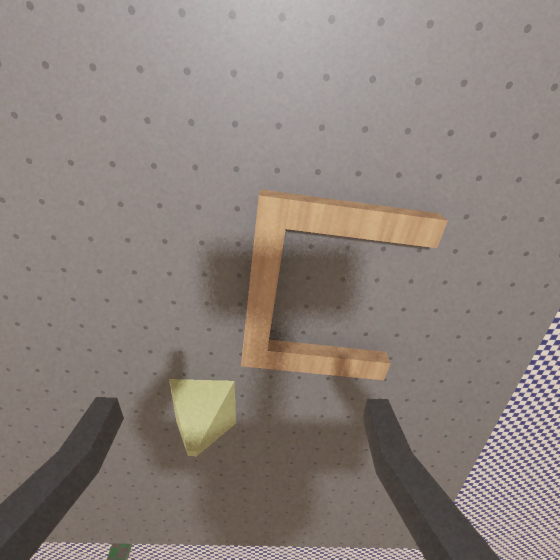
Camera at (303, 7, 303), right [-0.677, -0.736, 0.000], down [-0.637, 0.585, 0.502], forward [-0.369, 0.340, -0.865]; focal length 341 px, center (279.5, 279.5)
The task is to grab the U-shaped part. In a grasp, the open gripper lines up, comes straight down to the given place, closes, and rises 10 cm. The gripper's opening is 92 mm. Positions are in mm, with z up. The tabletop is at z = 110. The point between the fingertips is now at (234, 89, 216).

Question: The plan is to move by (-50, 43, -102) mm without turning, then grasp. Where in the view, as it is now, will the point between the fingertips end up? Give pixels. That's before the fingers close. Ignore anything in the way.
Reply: (263, 354)

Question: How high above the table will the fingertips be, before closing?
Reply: 4 mm

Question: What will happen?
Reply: A finger hits the U-shaped part on the way in.
